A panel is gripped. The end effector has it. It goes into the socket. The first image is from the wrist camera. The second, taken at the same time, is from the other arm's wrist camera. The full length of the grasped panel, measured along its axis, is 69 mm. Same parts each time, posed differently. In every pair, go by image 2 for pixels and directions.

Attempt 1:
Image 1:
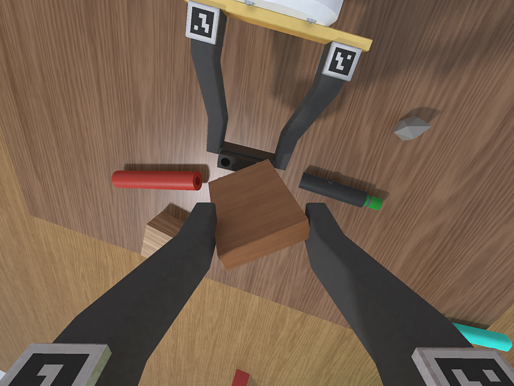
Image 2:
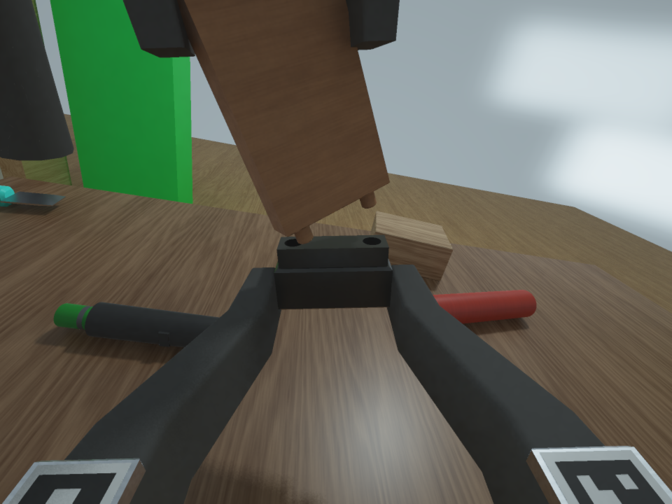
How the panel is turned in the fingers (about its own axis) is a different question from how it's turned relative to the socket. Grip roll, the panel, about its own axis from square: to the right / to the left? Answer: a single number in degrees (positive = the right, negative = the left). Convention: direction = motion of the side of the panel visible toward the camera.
17

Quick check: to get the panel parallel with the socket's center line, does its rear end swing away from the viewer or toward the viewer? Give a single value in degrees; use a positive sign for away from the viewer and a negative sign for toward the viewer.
0

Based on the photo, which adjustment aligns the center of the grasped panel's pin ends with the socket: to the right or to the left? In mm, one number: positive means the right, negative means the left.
-2

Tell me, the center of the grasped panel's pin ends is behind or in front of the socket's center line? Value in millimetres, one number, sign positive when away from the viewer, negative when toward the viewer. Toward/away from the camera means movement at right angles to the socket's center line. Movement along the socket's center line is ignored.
3
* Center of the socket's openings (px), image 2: (332, 241)
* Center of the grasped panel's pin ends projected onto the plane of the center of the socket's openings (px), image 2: (339, 238)

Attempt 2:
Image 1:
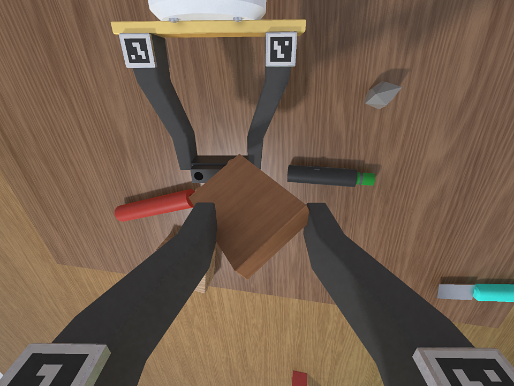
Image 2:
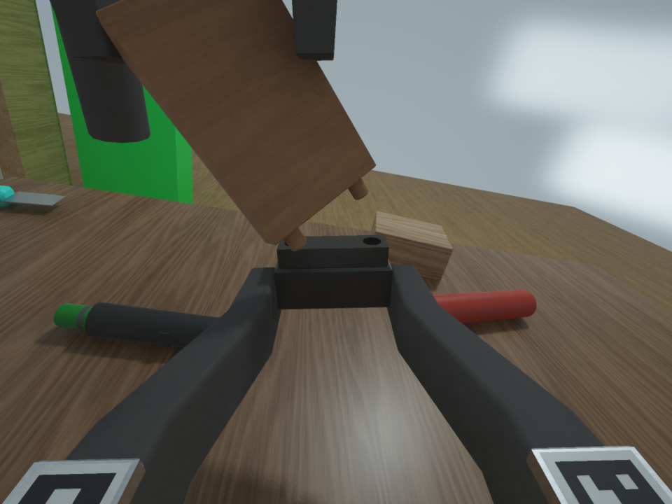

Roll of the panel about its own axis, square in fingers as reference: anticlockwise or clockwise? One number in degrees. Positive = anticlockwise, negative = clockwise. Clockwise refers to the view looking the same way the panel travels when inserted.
29

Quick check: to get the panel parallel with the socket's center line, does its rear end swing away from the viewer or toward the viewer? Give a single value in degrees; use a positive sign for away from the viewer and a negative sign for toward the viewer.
-5

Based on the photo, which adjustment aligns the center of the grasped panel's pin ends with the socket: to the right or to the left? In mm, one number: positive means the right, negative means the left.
0

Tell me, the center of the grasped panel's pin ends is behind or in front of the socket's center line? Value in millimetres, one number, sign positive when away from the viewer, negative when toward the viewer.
-4
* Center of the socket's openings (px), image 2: (332, 241)
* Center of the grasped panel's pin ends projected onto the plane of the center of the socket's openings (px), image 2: (333, 247)

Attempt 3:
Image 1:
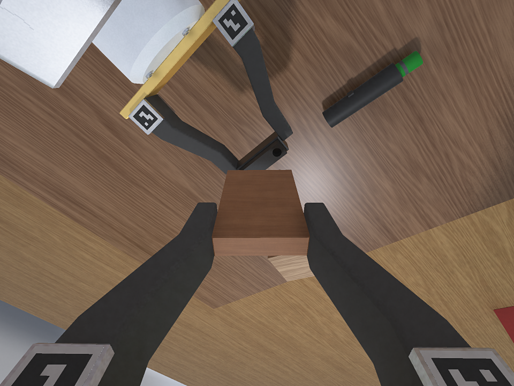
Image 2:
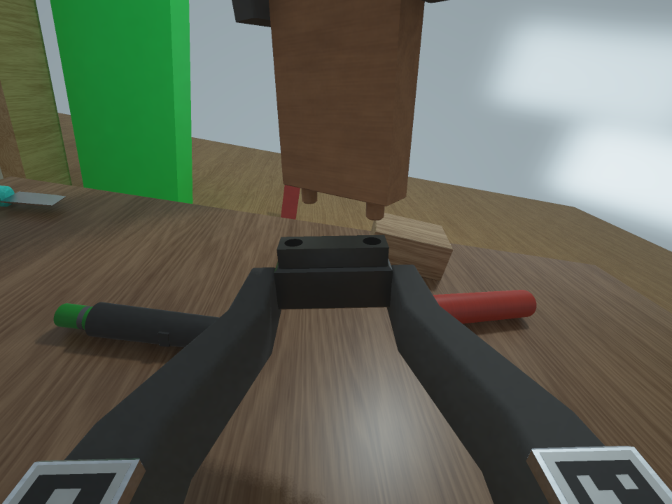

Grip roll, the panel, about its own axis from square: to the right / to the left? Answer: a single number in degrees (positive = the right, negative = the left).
0

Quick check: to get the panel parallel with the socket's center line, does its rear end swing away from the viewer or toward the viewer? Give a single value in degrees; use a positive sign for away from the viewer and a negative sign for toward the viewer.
-1

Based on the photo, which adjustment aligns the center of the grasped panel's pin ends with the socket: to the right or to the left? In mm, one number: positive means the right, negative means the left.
-3

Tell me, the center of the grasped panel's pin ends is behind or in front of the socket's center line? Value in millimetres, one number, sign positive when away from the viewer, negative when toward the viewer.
0
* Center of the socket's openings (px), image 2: (332, 241)
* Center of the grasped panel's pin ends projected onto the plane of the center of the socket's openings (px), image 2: (340, 241)

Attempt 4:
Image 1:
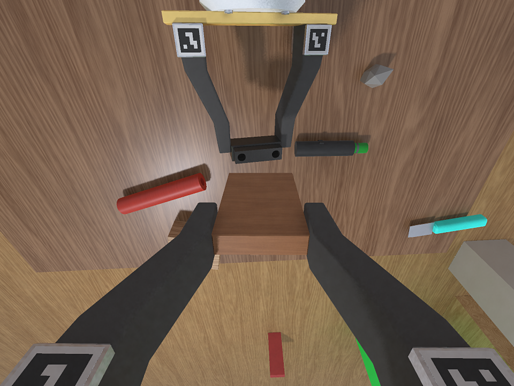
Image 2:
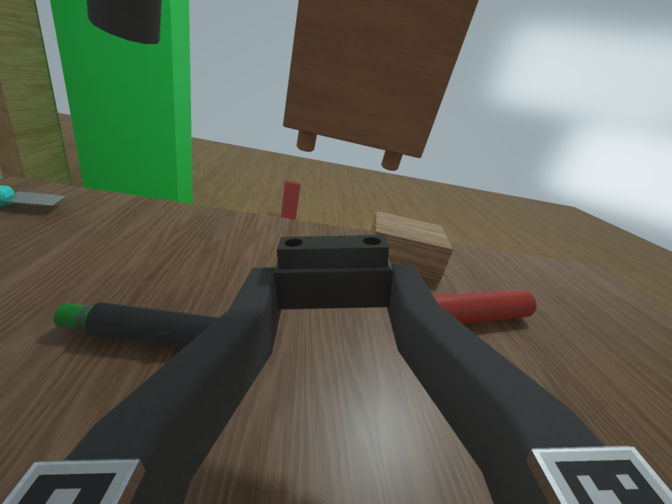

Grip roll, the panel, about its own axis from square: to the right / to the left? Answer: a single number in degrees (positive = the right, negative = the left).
0

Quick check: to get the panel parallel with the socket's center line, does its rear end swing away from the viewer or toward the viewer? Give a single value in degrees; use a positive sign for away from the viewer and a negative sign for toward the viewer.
5

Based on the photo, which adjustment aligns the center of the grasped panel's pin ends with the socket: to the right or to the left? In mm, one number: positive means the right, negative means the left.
-5

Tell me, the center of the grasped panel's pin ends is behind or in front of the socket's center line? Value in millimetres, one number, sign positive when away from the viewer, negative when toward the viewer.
3
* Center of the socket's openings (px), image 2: (332, 241)
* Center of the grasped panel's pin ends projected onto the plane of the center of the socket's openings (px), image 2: (347, 238)

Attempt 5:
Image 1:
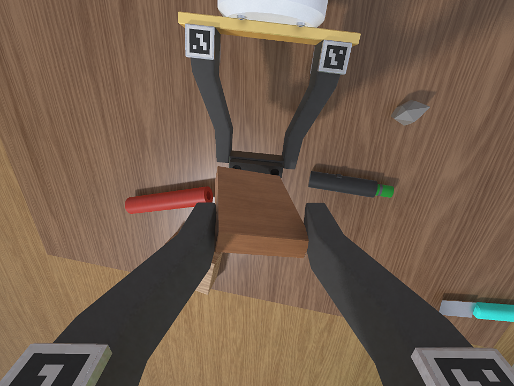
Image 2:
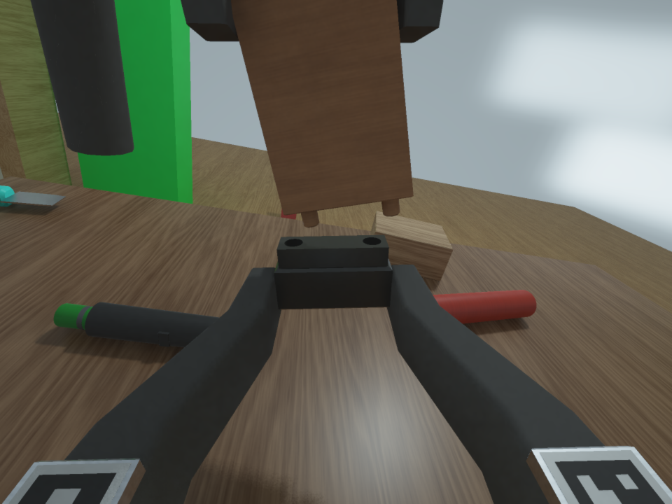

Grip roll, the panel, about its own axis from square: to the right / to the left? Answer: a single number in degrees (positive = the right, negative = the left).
-14

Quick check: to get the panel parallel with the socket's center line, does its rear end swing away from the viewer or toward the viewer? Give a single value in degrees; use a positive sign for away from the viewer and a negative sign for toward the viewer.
-4

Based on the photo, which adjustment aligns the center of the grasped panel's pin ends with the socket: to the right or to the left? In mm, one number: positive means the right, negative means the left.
-6

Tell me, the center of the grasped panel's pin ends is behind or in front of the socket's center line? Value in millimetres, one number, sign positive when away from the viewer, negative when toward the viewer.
0
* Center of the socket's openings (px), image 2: (332, 241)
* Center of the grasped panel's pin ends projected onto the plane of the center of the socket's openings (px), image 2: (350, 241)

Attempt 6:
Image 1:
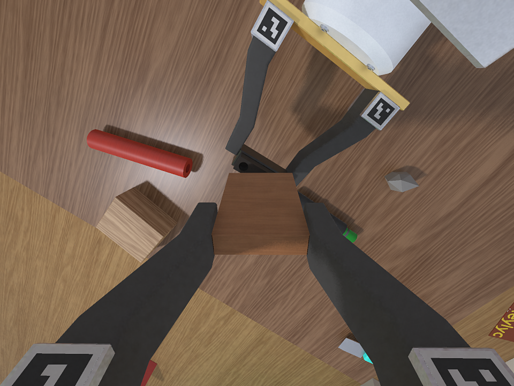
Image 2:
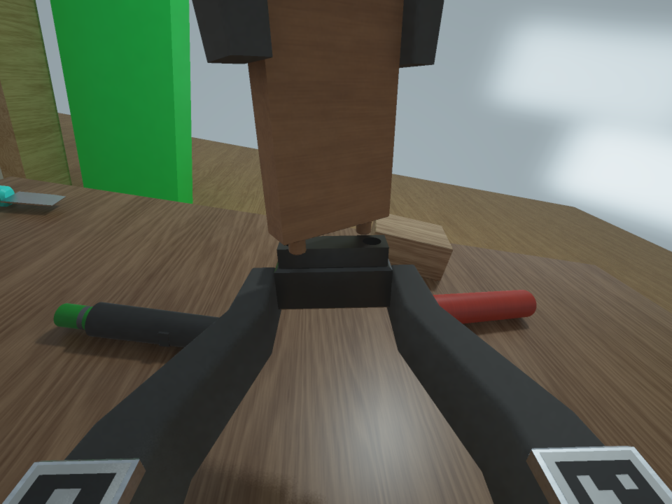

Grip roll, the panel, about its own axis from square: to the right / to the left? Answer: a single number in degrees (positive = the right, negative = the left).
0

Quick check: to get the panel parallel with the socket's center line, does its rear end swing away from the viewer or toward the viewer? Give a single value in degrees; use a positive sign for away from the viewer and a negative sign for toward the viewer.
0

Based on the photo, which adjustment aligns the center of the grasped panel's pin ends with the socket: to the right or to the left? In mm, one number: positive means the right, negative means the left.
0

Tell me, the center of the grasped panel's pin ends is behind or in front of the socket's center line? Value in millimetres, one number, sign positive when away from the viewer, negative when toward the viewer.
0
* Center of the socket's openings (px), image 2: (332, 241)
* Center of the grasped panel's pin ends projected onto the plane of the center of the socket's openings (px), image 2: (332, 242)
